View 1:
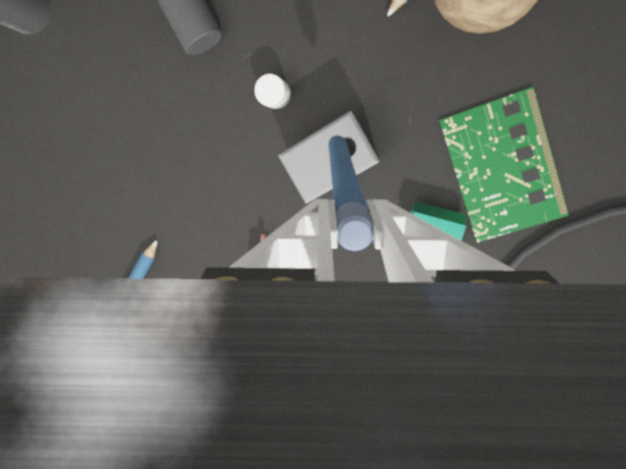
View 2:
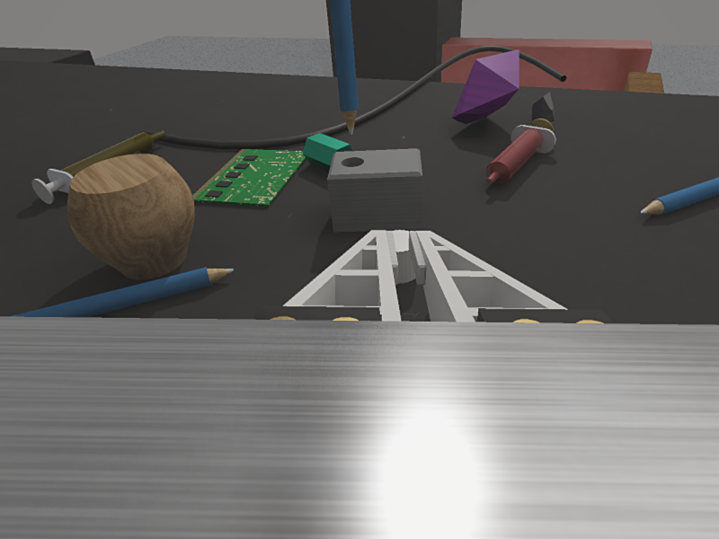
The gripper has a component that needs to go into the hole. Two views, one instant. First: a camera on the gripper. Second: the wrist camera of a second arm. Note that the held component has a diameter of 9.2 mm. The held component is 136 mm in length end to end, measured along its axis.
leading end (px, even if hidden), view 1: (336, 140)
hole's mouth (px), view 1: (345, 147)
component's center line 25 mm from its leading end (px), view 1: (338, 148)
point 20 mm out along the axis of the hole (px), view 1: (342, 147)
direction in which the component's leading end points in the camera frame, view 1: [0.02, -0.37, 0.93]
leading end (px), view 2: (351, 134)
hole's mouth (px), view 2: (352, 162)
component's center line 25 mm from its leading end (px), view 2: (347, 82)
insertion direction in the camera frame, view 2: [0.07, 0.80, 0.60]
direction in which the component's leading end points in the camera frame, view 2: [0.08, 0.92, 0.39]
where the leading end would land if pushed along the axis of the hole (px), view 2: (354, 165)
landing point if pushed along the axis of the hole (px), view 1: (339, 141)
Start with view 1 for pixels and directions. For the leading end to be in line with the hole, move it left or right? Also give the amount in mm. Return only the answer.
3.5 mm right
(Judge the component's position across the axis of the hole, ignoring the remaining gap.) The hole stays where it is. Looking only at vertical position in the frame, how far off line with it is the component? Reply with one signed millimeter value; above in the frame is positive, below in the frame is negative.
+3.8 mm
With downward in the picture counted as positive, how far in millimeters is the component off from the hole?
-3.8 mm
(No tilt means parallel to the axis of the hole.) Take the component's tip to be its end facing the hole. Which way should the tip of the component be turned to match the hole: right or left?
Right
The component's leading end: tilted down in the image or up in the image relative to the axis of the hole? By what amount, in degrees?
11° up
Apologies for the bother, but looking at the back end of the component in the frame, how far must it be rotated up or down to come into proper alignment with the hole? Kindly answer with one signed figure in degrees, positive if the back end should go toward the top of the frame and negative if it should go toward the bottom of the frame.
+11°
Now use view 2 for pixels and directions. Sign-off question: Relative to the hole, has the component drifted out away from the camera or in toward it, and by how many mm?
In toward the camera, 5.1 mm
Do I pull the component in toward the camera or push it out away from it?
Push it out away from the camera, 5.1 mm.
